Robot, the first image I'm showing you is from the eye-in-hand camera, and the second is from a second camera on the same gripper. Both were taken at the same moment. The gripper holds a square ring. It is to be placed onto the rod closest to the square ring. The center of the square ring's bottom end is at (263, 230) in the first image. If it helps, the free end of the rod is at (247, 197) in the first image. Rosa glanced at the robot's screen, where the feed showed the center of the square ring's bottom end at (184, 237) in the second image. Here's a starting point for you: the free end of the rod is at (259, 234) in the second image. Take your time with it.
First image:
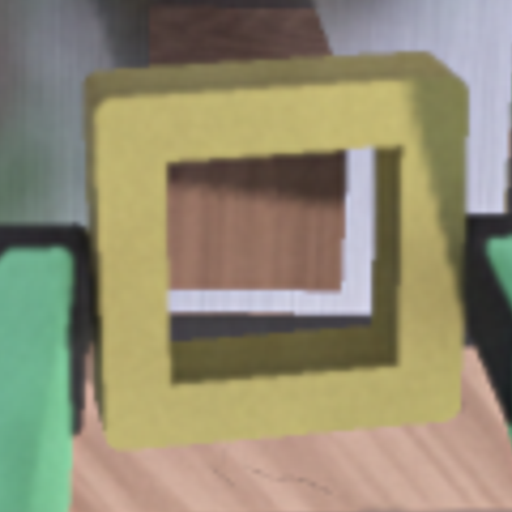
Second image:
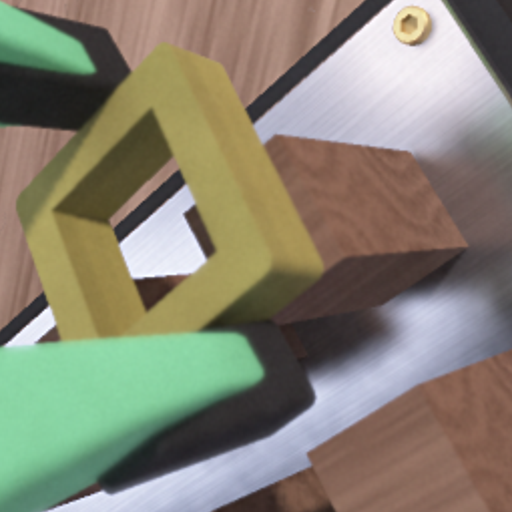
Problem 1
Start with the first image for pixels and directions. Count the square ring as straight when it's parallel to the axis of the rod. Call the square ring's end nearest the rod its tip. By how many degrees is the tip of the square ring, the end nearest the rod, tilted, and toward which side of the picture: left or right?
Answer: 8° to the left
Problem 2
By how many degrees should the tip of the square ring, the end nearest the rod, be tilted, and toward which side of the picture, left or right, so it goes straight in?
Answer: 8° to the right
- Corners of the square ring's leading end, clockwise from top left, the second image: (220, 57), (329, 272), (148, 416), (70, 210)
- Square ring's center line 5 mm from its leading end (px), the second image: (147, 232)
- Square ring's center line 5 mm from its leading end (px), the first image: (277, 254)
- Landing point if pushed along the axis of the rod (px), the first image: (255, 183)
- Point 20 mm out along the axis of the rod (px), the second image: (128, 238)
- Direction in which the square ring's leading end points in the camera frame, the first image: [-0.16, -0.29, 0.94]
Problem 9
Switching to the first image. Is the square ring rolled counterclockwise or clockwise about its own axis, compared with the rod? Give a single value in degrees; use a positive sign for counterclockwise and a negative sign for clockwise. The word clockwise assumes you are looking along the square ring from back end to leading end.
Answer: +2
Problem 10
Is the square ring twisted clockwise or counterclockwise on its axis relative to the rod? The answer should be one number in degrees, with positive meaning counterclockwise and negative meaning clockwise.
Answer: +2
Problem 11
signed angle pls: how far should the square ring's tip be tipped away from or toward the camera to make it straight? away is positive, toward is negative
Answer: +2°
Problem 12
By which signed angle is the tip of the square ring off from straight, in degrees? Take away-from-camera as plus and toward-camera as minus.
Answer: -2°
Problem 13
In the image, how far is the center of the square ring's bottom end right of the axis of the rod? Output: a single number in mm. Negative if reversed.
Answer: +0.8
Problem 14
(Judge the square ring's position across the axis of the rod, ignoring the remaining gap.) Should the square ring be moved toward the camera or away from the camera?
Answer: away from the camera
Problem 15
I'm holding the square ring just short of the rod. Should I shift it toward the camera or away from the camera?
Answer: I should shift it away from the camera.
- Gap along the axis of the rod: 10.9 mm
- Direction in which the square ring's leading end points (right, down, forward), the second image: [0.59, 0.11, 0.80]
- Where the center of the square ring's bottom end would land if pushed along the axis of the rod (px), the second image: (249, 235)
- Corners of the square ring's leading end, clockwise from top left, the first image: (81, 70), (437, 48), (430, 377), (93, 406)
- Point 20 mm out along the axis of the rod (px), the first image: (261, 290)
